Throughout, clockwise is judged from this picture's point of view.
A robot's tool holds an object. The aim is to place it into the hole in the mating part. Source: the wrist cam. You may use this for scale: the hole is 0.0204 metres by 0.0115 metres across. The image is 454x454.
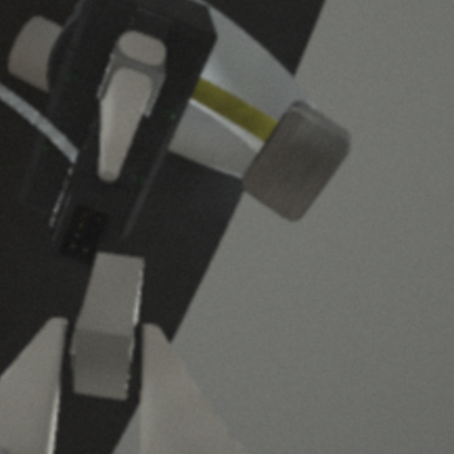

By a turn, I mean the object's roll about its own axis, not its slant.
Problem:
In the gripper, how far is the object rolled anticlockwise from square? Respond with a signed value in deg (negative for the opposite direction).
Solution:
0.0

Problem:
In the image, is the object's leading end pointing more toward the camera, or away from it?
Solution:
away
